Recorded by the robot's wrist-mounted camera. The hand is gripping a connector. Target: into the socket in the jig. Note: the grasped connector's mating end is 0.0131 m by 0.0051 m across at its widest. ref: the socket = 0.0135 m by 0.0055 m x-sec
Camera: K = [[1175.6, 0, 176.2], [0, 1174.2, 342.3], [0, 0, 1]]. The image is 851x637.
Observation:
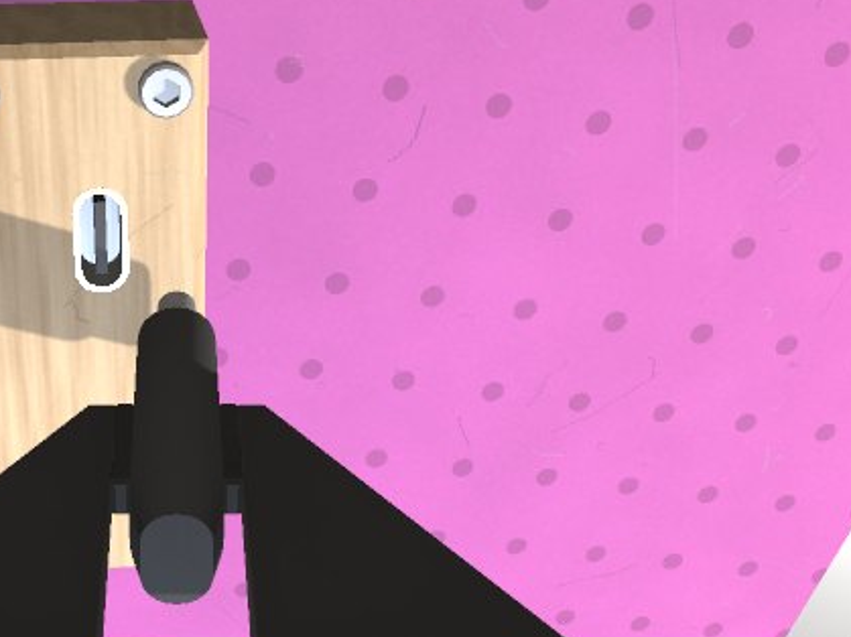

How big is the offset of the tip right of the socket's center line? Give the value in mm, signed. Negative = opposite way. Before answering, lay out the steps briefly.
Tip at (176, 333), socket at (101, 241)
Gap along the axis ≈ 5.0 mm
Pushed straight in, it lands at (173, 315)
Its miss has a component of 60.2 px right
Scale that way ≈ 7.44 px/mm
Offset = 60.2 / 7.44 = 8.1 mm
Final answer: 8.1
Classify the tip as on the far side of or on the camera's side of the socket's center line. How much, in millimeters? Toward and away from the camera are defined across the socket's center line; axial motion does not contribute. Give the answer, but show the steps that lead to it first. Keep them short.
Tip at (176, 333), socket at (101, 241)
Gap along the axis ≈ 5.0 mm
Pushed straight in, it lands at (173, 315)
Its miss has a component of 83.7 px away from the camera
Scale that way ≈ 6.58 px/mm
Offset = 83.7 / 6.58 = 12.7 mm
Final answer: 12.7 mm to the far side
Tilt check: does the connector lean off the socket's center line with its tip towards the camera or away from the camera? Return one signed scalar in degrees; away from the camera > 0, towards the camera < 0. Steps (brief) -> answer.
If it were straight, the connector would be seen about 31° from end-on
It's seen about 30° from end-on
Its back end leans 31 - 30 = 1° towards the camera, so its tip points away from the camera
Final answer: 1
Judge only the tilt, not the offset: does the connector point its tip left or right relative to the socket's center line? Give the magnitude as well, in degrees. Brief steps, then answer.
Tip at (176, 333)
30 mm back along its center line: (176, 467)
If it were straight, that would be at (202, 467)
The difference has a component of 25.7 px left
At about 8.94 px/mm, that's 25.7 / 8.94 = 2.9 mm
Its back end leans asin(2.9 / 30) = 6° that way, so its tip points right
Final answer: 6 deg right
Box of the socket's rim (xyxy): [79, 194, 122, 286]
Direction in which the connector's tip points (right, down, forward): [0.00, -0.51, 0.86]
